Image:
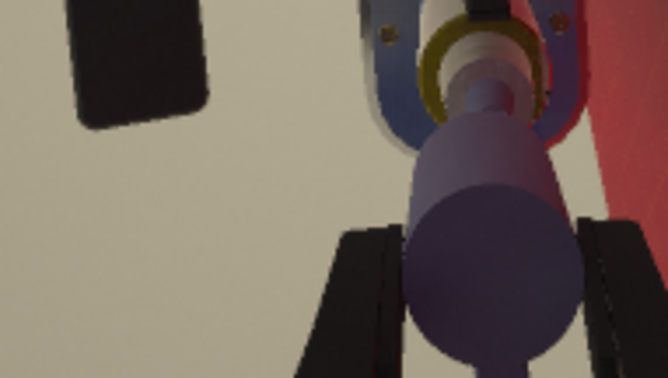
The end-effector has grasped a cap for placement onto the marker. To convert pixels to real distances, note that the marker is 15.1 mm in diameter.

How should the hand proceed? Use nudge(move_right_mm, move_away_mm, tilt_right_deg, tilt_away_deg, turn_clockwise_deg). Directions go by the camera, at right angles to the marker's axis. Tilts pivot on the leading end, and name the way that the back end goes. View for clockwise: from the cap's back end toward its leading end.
nudge(2.5, -3.4, 0, 4, 0)
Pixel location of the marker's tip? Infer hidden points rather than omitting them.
[493, 121]
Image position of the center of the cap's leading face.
[483, 182]
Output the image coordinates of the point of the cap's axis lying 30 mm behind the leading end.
[491, 261]
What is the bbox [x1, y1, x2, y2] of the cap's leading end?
[412, 110, 555, 254]
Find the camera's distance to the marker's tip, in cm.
17.9 cm
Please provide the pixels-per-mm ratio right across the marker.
7.0
